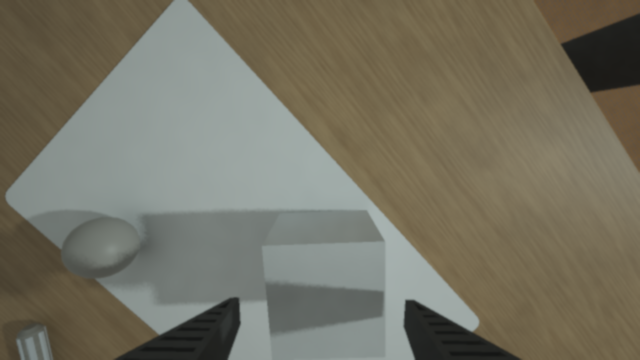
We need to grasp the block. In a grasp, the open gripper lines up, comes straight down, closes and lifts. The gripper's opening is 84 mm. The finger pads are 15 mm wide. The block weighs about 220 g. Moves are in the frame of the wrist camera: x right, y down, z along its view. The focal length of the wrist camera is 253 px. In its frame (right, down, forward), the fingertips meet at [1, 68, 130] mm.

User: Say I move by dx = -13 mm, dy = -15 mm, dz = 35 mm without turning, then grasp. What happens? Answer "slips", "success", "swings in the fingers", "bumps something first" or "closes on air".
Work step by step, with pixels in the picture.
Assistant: Open fingertips: [238, 260] and [366, 261]
Their height above the table: 27 mm
Way in: a finger hits the block at [376, 275].
Answer: bumps something first
